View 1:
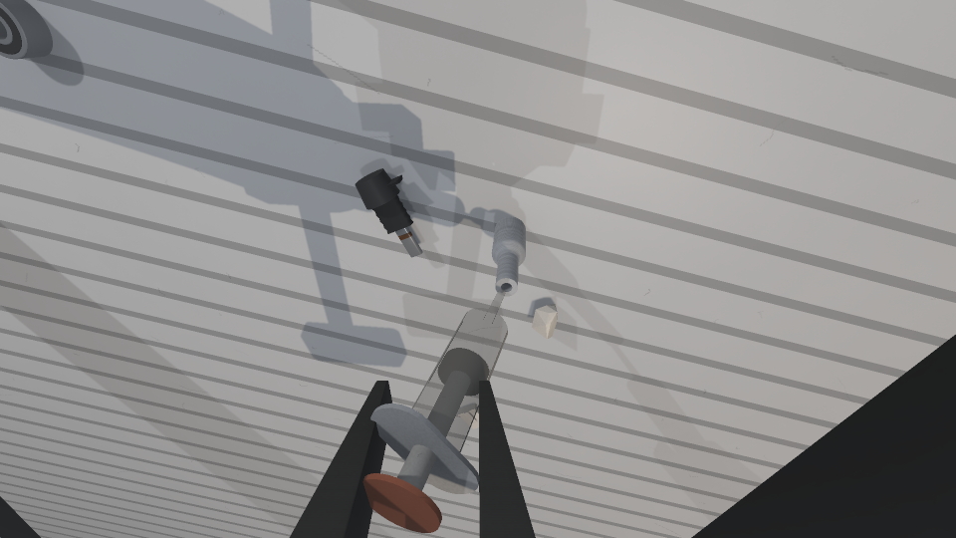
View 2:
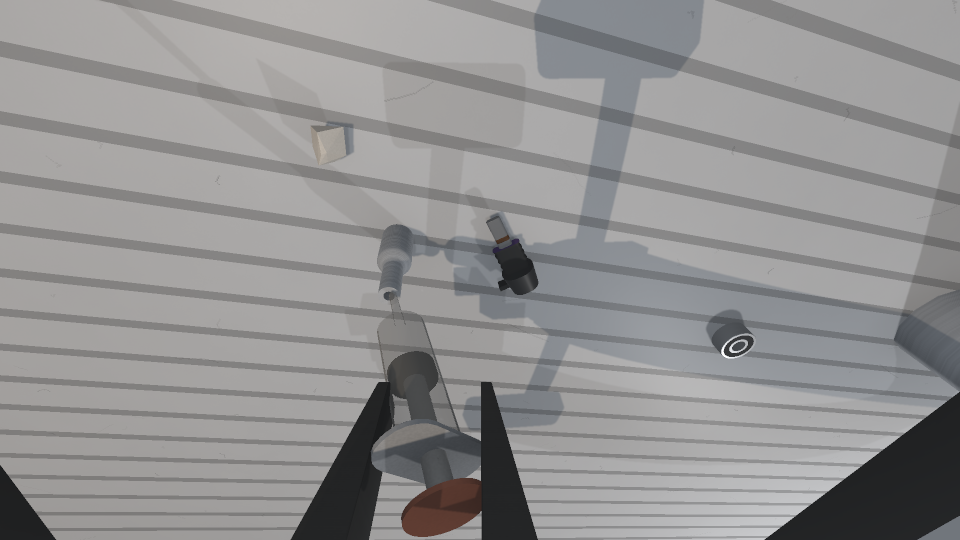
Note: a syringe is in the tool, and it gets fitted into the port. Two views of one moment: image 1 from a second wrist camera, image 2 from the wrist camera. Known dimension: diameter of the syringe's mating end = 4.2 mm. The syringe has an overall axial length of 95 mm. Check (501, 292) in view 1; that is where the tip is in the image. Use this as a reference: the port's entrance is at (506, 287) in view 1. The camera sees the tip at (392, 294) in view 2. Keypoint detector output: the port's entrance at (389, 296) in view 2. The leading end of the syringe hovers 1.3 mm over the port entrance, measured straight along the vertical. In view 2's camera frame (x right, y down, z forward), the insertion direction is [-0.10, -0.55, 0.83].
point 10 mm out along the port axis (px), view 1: (505, 301)
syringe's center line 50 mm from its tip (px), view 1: (462, 374)
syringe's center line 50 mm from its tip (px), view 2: (413, 377)
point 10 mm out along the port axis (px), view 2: (386, 310)
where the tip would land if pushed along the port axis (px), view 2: (392, 292)
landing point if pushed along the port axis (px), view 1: (502, 290)

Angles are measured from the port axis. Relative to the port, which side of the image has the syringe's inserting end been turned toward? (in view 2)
Left

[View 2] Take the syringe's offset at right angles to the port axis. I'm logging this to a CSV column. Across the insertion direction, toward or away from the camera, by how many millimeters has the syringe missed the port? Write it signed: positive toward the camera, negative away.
2.2

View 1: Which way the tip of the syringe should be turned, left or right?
It should be turned to the left.
